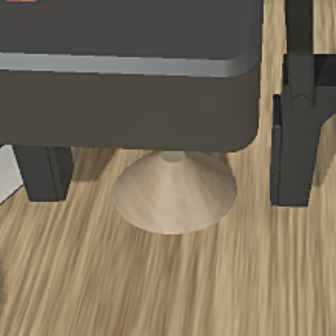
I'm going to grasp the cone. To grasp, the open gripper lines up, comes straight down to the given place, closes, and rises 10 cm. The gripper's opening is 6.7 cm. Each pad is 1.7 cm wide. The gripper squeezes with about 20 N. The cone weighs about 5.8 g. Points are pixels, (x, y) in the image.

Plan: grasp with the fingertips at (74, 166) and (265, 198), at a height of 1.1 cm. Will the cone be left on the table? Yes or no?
Yes
